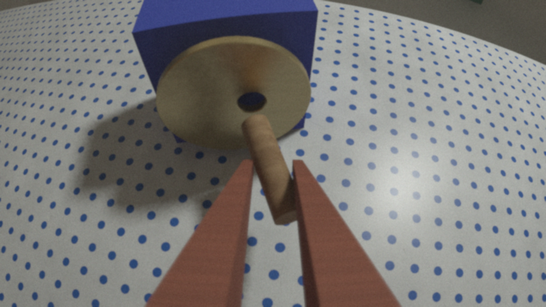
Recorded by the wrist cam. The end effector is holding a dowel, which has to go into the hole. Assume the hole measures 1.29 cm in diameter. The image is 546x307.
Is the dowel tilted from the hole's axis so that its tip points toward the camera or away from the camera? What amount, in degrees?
away, 0.6°

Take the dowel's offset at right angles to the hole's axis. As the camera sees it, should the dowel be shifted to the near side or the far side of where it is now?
the near side

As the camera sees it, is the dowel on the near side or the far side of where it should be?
the far side

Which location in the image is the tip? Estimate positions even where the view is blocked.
(254, 124)

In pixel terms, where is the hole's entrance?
(251, 102)

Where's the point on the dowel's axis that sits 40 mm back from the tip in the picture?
(285, 204)

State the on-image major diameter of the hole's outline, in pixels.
29 px

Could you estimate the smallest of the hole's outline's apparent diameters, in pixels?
19 px

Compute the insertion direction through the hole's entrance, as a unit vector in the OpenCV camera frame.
[-0.14, -0.84, 0.53]

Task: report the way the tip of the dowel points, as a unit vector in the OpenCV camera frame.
[-0.31, -0.79, 0.52]

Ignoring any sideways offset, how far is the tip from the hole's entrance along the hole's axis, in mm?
9.4 mm

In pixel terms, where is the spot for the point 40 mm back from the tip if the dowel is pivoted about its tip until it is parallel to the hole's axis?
(266, 209)

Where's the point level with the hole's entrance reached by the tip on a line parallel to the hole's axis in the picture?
(252, 108)
